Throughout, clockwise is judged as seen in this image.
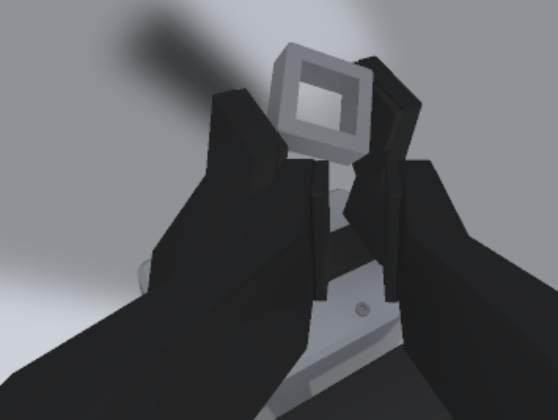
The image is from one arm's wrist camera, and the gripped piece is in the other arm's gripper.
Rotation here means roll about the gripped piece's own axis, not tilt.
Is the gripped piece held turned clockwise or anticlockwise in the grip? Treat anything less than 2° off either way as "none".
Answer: clockwise

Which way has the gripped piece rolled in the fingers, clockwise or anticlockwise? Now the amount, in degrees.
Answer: clockwise, 30°
